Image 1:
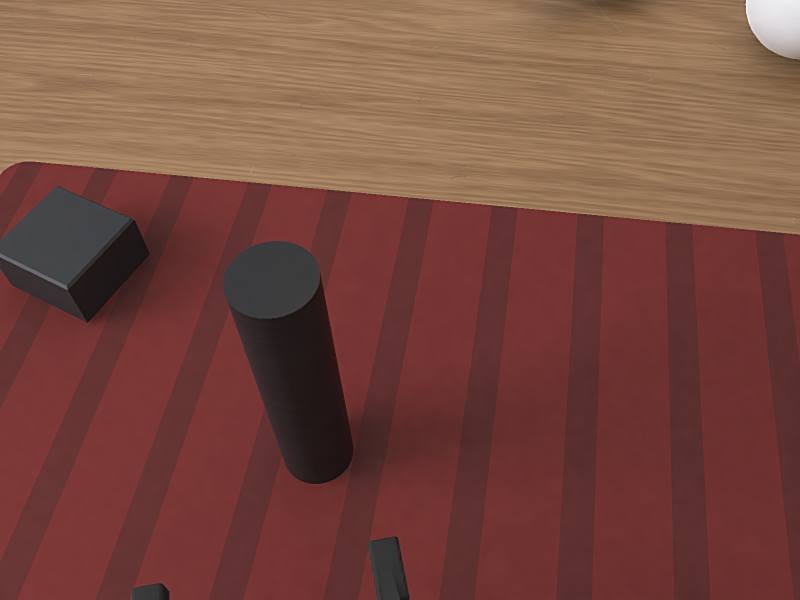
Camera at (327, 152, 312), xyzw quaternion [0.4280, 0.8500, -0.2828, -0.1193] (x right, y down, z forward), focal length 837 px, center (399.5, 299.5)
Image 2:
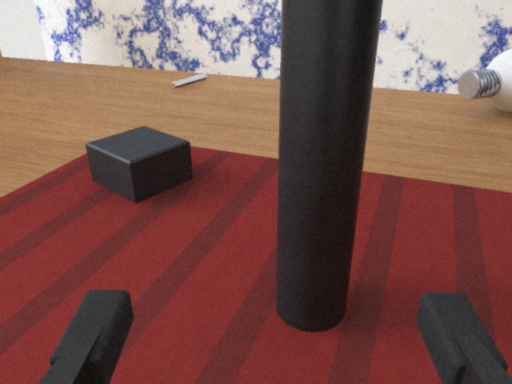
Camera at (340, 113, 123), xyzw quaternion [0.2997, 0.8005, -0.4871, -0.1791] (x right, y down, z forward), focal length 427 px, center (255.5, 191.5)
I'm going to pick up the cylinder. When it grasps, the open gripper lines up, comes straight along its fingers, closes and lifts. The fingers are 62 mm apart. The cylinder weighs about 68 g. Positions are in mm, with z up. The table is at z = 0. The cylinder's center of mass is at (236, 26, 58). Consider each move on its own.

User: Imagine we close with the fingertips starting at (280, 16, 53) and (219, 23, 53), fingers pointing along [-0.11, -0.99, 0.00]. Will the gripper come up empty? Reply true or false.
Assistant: false

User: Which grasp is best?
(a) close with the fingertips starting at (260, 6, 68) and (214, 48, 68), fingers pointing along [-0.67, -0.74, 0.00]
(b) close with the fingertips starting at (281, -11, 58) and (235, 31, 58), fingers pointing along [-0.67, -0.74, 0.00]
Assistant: (a)

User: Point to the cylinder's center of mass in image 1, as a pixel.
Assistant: (298, 378)
